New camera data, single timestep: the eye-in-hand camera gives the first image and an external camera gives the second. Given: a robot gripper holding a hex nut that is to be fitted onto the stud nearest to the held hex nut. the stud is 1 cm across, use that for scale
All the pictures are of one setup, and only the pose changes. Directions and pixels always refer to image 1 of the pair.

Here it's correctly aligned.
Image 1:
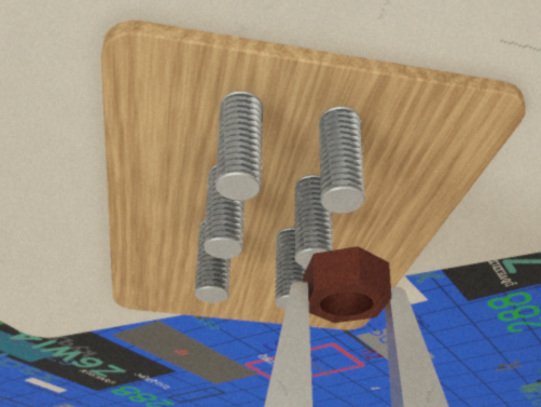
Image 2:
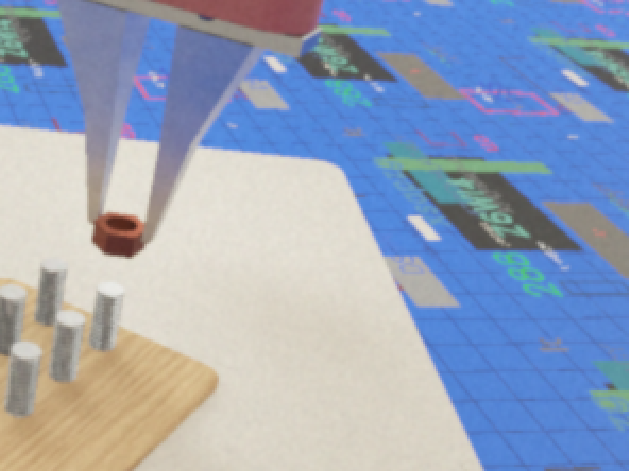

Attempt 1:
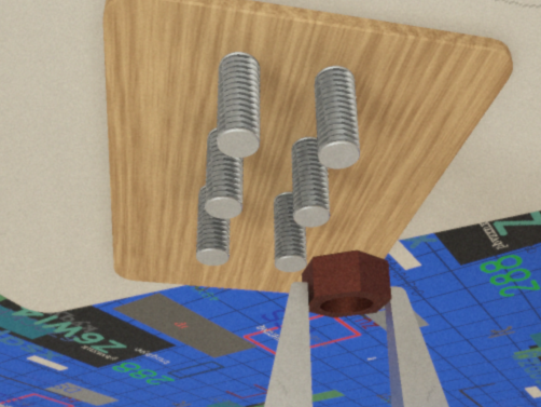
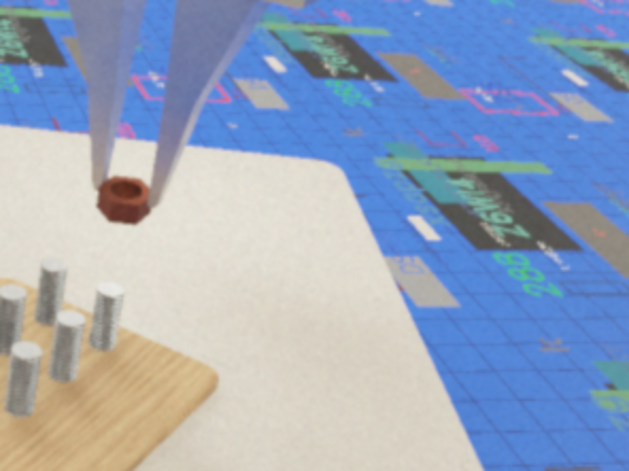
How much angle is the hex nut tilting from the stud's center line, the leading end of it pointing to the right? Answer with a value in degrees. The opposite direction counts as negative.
-0.2

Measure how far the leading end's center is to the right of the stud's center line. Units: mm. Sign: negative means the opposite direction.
-0.4

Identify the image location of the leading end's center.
[344, 266]

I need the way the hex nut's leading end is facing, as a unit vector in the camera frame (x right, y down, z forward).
[-0.03, -0.96, 0.28]

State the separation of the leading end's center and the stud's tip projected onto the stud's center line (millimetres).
29.3

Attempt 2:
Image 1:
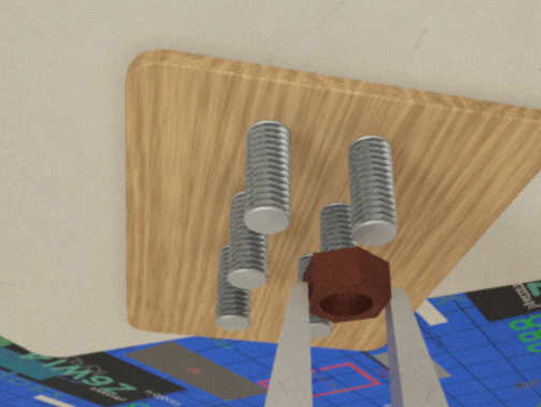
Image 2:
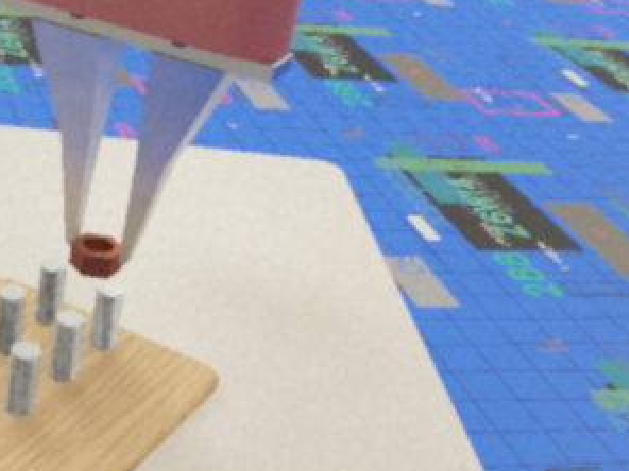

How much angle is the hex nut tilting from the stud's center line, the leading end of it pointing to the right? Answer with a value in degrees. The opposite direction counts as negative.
0.0

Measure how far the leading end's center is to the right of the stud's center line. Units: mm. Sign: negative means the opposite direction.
-6.5

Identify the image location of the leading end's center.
[345, 268]

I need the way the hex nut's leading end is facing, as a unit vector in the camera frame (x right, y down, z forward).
[0.01, -0.90, 0.43]

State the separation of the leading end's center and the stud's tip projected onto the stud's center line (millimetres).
7.3

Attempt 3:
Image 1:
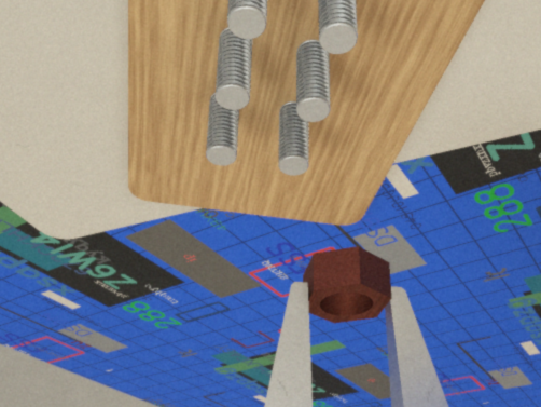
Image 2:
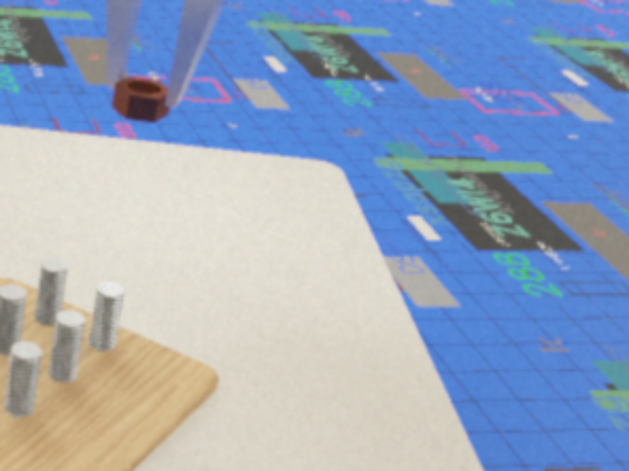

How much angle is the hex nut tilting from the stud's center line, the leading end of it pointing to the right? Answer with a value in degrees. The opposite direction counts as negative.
-0.2

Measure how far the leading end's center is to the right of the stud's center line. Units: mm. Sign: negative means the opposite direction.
-0.2

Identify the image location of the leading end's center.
[345, 268]

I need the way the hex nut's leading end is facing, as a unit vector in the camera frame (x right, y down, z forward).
[0.01, -0.90, 0.43]

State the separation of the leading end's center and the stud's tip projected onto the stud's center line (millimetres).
65.5

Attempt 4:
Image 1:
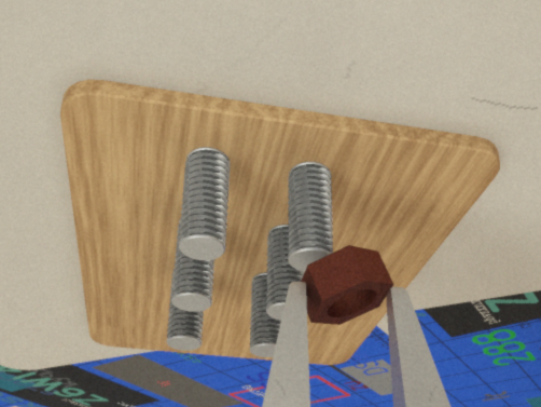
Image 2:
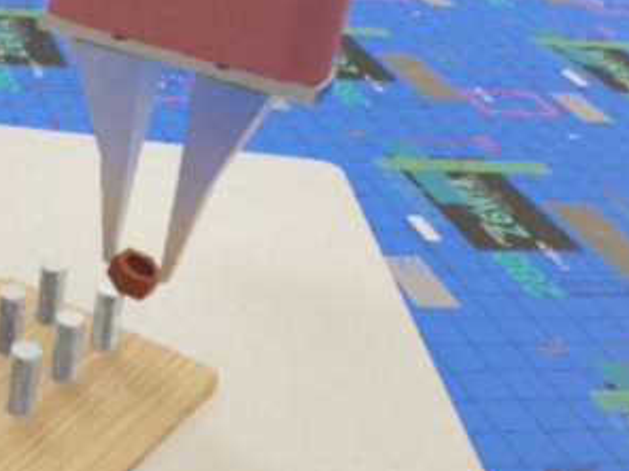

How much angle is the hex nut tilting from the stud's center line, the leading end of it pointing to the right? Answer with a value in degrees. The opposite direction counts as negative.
-19.7

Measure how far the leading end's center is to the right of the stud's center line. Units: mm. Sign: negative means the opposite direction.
5.5

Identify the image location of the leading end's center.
[336, 269]

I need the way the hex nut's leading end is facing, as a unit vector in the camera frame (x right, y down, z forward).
[-0.33, -0.86, 0.40]

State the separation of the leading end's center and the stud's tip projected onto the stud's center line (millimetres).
3.0
